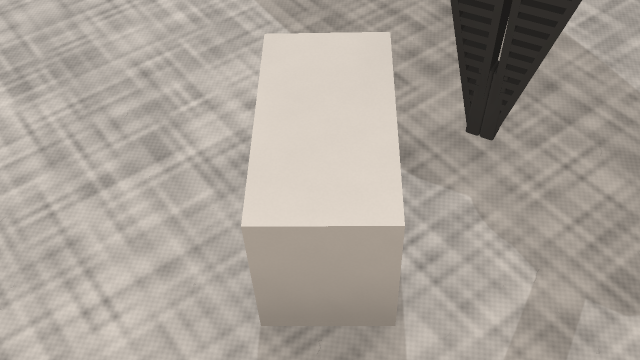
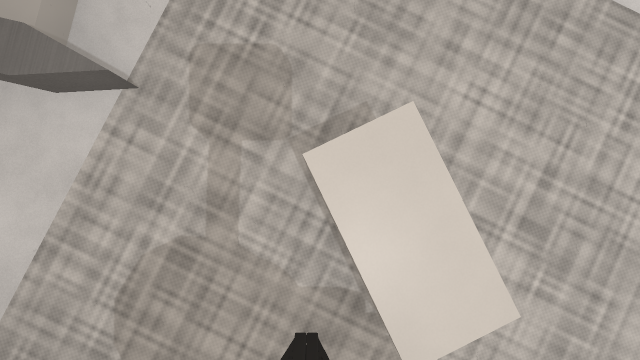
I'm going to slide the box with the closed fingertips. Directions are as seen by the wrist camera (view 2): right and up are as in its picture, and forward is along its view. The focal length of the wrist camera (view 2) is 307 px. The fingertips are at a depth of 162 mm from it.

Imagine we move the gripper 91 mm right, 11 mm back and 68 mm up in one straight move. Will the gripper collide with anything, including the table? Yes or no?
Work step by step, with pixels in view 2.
Path of the gripper's tip: [306, 341] to [489, 214]
Height above the table: 16 mm to 30 mm
After 27 mm, a finger hits the box at [399, 351].
Answer: Yes
